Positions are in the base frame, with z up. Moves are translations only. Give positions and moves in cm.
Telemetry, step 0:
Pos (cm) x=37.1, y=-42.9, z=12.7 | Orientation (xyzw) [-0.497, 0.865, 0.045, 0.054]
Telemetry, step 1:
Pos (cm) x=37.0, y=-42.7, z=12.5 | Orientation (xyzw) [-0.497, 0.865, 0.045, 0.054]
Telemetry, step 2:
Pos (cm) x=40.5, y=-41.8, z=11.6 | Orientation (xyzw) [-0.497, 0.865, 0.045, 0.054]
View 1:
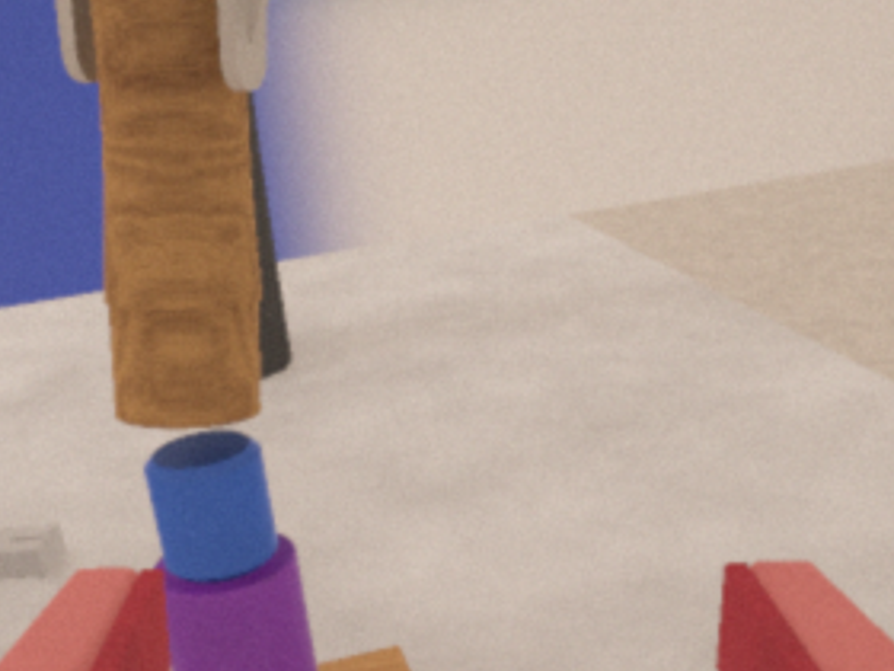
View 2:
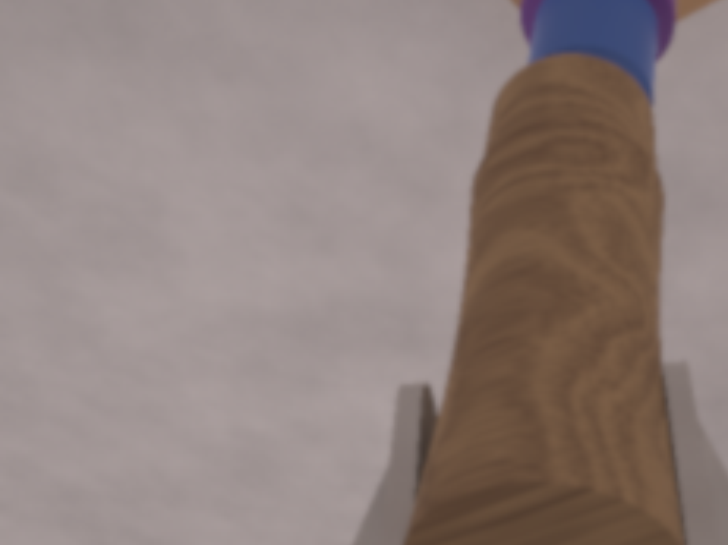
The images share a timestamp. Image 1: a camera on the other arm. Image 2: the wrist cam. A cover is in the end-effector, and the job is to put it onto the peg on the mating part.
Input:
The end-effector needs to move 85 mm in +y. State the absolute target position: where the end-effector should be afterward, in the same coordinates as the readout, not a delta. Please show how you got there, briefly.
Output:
Now at x=40.5, y=-41.8, z=11.6
Move by x=0.0, y=8.5, z=0.0
x: 40.5 + 0.0 = 40.5
y: -41.8 + 8.5 = -33.3
z: 11.6 + 0.0 = 11.6
Final answer: x=40.5, y=-33.3, z=11.6
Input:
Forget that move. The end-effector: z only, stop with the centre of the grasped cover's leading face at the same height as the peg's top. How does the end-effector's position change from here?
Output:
x=0.0, y=0.0, z=-0.7
